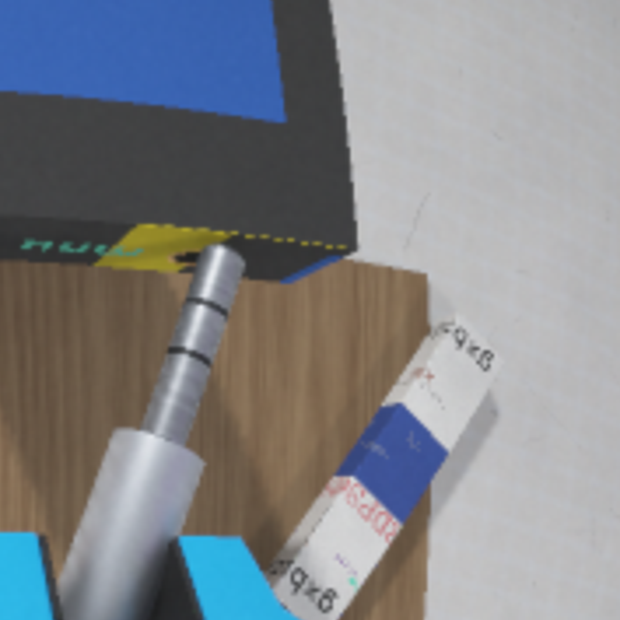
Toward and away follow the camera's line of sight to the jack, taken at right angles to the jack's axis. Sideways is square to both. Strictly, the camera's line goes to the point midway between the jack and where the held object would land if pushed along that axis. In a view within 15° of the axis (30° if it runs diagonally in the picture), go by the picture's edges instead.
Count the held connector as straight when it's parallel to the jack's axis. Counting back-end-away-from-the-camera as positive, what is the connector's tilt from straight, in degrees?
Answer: -9.8 degrees

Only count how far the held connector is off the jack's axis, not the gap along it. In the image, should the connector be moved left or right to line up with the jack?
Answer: Left

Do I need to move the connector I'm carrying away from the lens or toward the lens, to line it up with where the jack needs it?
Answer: I need to move it away from the lens.

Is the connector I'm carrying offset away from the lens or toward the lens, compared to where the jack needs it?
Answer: It's offset toward the lens.

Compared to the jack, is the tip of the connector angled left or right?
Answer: Right.

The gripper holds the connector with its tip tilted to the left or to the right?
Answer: The tip is tilted to the right.
